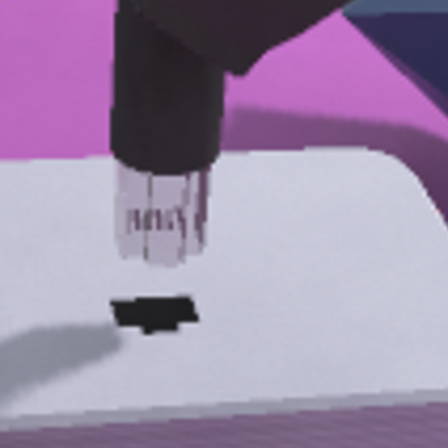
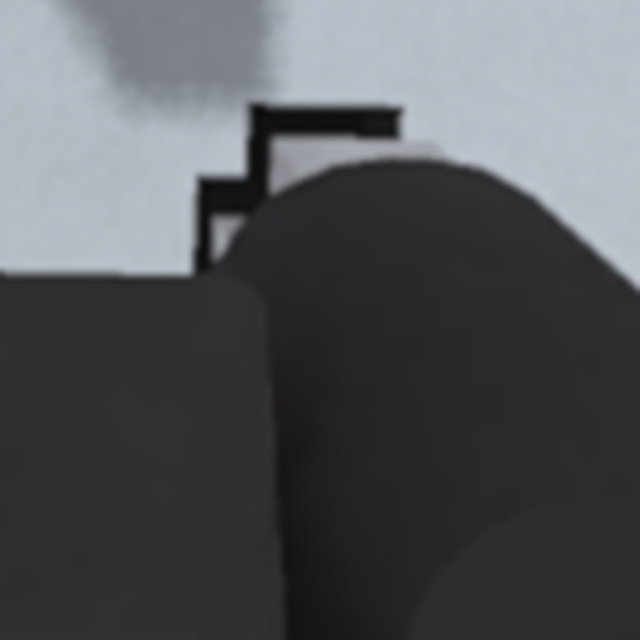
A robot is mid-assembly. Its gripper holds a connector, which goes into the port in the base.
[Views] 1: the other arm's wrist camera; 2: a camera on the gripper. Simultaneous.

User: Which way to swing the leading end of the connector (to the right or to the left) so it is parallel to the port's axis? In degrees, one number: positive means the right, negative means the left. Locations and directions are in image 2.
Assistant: 0
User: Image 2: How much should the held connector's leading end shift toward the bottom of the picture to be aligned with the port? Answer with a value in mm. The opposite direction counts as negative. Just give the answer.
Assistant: 0
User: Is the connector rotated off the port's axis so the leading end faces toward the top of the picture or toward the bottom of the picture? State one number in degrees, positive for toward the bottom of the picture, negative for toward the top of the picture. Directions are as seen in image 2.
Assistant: 0
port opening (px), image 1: (154, 310)
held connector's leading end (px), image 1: (157, 245)
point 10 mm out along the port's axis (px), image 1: (158, 252)
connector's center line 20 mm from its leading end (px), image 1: (166, 118)
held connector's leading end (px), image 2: (345, 278)
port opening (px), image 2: (318, 235)
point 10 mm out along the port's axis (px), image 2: (342, 275)
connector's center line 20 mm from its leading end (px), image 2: (411, 385)
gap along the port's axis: 11 mm
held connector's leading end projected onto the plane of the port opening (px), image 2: (318, 234)
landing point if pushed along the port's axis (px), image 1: (153, 311)
